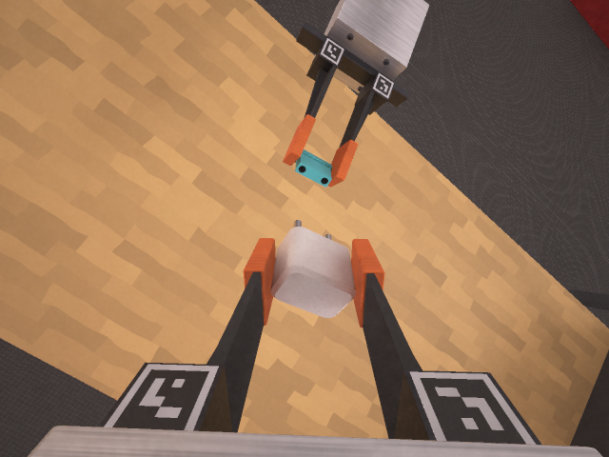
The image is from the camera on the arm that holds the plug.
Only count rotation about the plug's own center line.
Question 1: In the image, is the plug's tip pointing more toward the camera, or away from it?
Away
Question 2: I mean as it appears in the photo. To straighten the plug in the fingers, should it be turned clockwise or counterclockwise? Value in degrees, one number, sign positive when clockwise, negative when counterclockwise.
-29.9
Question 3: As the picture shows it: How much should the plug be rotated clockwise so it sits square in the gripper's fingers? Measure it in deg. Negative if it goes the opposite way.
-29.9
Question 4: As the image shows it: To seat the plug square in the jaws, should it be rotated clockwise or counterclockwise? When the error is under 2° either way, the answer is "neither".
Counterclockwise
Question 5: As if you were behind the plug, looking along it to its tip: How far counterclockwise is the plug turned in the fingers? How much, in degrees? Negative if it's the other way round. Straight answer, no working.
-29.9
